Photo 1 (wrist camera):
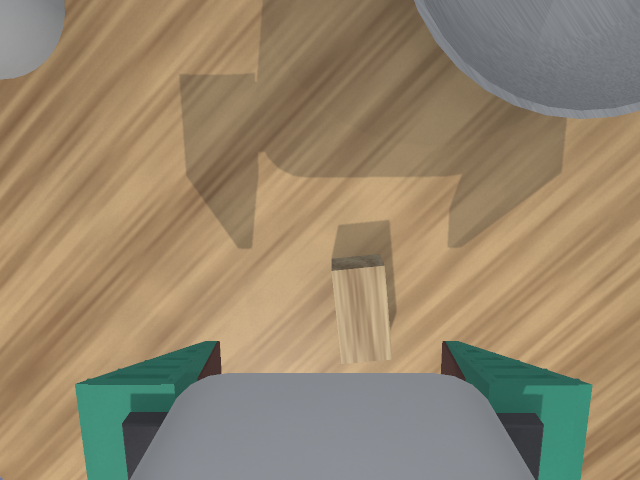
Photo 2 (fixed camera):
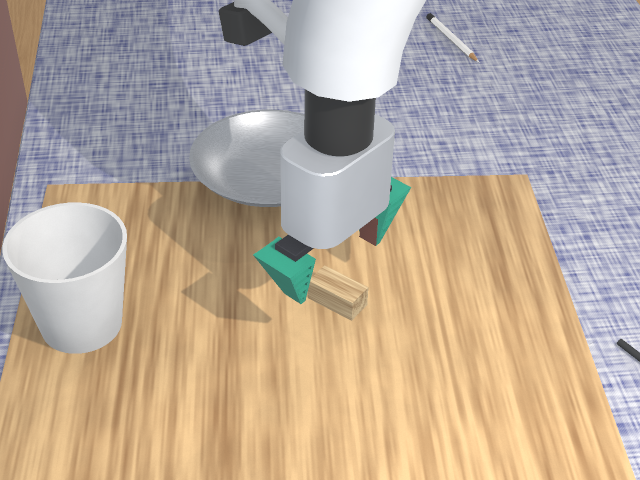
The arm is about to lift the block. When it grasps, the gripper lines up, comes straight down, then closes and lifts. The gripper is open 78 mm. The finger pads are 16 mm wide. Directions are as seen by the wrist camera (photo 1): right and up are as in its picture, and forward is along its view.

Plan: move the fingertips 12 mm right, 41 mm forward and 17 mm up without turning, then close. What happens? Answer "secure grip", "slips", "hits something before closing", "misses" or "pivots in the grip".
secure grip

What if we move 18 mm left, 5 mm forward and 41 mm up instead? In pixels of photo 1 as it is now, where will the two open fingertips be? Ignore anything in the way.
(173, 245) and (387, 244)

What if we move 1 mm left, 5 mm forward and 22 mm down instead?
(220, 418) and (434, 418)
